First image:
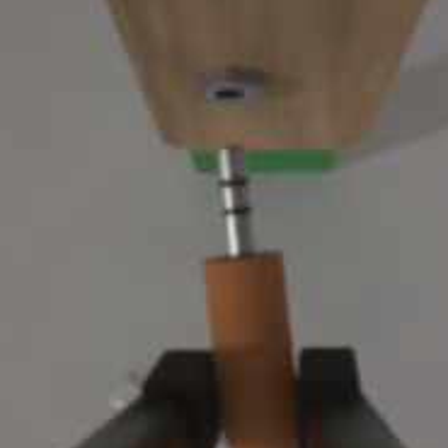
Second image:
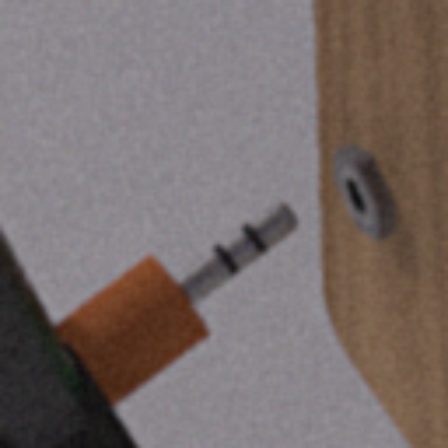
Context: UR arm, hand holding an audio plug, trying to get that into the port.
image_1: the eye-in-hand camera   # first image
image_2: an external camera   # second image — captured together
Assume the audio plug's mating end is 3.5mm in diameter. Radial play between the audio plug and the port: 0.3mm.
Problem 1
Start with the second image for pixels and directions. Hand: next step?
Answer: Tilt the audio plug's tail end 13 deg toward the top of the picture and 9 deg toward the viewer, pivoting on its tip. Shift the audio plug 1.2 mm toward the bottom of the picture and 2.0 mm away from the viewer. Then push it straight in.
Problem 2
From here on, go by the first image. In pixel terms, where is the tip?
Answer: (230, 144)
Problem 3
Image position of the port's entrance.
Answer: (229, 93)
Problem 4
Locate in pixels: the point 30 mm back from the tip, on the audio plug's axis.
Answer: (256, 380)
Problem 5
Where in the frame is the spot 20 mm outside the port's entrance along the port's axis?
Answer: (229, 247)
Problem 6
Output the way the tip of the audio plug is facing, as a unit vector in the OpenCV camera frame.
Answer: [-0.10, -0.98, -0.19]
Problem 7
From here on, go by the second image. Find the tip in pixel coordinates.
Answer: (291, 211)
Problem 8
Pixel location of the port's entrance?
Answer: (356, 196)
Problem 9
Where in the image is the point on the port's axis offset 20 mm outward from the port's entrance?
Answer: (180, 274)
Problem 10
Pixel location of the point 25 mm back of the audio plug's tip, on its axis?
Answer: (91, 360)
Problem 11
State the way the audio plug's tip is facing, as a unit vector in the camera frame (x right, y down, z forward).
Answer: [0.80, -0.59, 0.10]
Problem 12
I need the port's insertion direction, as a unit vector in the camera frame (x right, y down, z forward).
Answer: [0.89, -0.39, 0.24]
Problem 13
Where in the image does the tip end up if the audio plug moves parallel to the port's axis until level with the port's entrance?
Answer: (356, 182)
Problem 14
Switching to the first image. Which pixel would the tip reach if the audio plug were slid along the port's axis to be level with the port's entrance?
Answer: (230, 87)
